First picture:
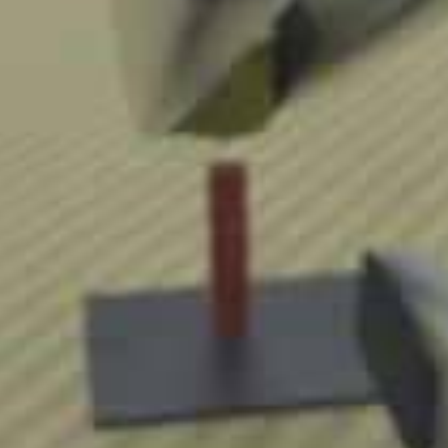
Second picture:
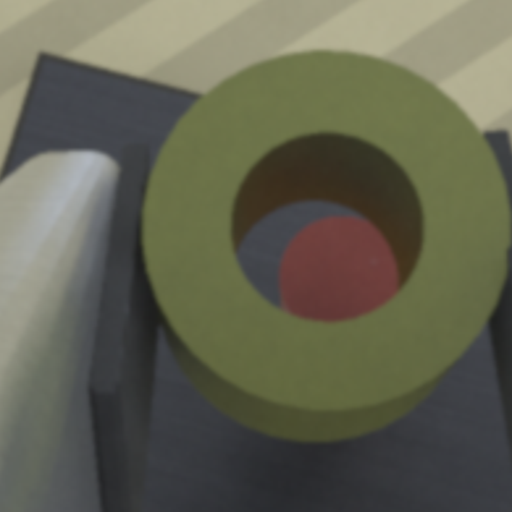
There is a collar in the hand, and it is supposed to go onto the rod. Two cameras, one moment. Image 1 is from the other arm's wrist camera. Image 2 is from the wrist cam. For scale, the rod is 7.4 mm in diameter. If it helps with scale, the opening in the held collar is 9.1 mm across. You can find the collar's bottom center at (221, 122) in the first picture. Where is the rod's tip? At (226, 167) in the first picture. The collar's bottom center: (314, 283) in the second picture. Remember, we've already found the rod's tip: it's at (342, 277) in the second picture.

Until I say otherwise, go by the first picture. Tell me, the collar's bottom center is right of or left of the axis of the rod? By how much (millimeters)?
0.7 mm left
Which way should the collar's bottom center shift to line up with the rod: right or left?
Right
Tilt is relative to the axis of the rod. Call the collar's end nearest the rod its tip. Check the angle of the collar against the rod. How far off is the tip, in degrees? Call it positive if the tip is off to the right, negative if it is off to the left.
-1.8°
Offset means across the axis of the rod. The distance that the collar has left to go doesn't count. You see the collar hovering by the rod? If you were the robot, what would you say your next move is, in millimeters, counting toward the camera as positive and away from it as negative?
-2.4 mm
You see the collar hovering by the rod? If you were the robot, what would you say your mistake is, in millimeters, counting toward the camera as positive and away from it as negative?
+2.4 mm
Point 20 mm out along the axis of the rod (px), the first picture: (223, 58)
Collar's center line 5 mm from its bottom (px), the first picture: (221, 94)
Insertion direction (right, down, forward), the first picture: [0.08, 0.88, 0.47]
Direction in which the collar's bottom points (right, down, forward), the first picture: [0.05, 0.89, 0.46]
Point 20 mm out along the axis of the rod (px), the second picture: (348, 208)
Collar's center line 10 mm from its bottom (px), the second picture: (322, 248)
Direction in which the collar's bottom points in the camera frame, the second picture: [-0.04, 0.24, 0.97]
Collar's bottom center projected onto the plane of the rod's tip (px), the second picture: (314, 309)
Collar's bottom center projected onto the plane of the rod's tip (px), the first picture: (222, 172)
